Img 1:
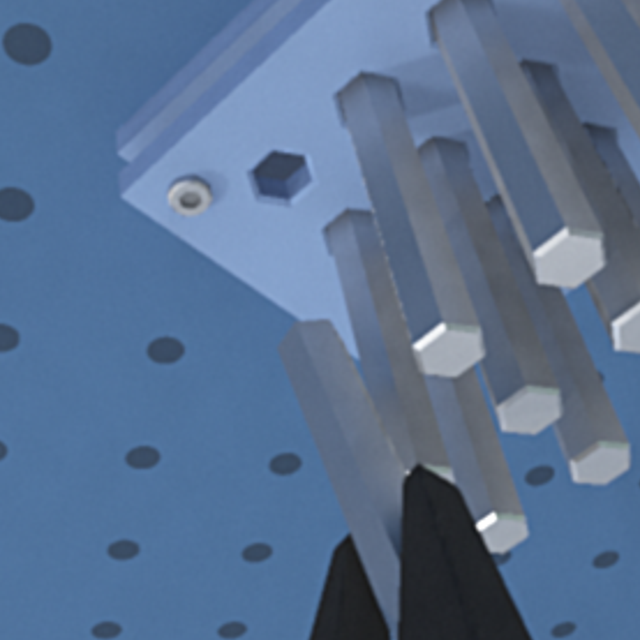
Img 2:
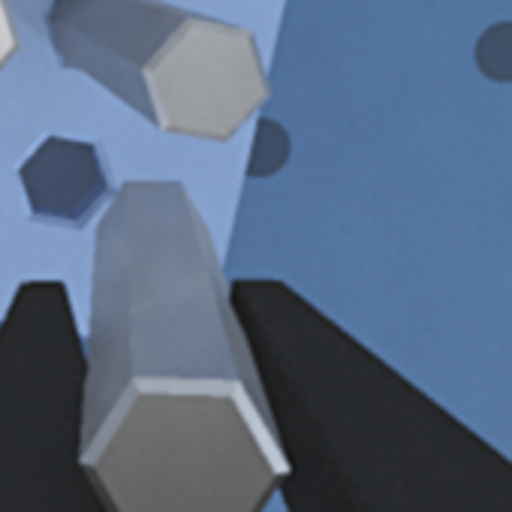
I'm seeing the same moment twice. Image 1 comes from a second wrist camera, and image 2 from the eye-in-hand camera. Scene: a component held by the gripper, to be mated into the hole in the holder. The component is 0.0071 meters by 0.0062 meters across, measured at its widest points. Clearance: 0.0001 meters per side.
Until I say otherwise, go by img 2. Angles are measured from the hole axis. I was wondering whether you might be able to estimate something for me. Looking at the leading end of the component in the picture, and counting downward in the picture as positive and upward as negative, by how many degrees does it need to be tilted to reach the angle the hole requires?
-2°
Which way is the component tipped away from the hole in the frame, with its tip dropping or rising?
dropping
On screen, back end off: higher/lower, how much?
Higher, 2°
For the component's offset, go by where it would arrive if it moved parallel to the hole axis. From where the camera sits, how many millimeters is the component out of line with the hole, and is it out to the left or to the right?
2.5 mm, to the right
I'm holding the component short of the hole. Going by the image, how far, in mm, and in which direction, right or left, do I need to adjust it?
2.5 mm, left
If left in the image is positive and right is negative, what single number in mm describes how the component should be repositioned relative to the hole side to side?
+2.5 mm
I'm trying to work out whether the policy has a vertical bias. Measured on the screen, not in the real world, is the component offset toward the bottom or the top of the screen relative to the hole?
Top
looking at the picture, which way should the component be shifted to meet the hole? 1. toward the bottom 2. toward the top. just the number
1
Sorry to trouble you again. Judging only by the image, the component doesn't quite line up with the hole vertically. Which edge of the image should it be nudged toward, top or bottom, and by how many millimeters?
Bottom, 1.1 mm
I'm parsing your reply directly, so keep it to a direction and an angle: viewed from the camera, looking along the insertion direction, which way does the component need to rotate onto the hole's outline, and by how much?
clockwise 11°
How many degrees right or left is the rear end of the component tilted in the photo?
9° left.
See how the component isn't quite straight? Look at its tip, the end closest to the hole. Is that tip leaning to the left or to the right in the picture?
Right
